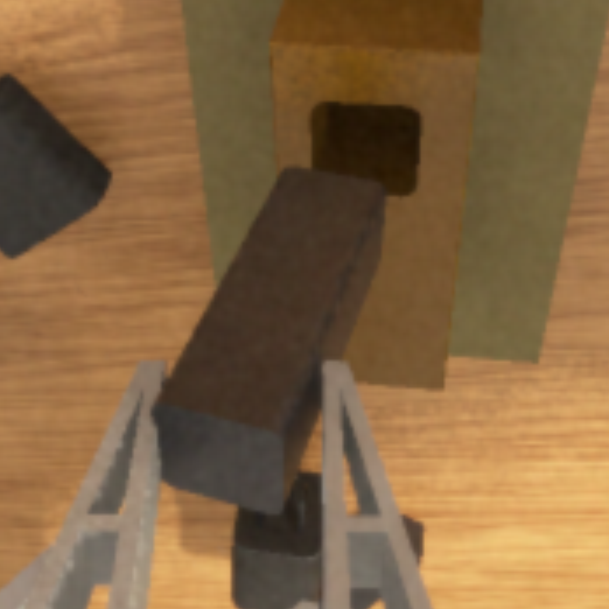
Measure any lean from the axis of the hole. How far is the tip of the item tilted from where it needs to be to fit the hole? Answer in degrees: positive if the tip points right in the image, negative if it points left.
+9°

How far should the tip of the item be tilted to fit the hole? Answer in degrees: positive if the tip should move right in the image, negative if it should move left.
-9°

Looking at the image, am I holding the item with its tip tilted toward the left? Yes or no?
No

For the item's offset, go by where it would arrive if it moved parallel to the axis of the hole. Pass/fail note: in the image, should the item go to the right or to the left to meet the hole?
To the right
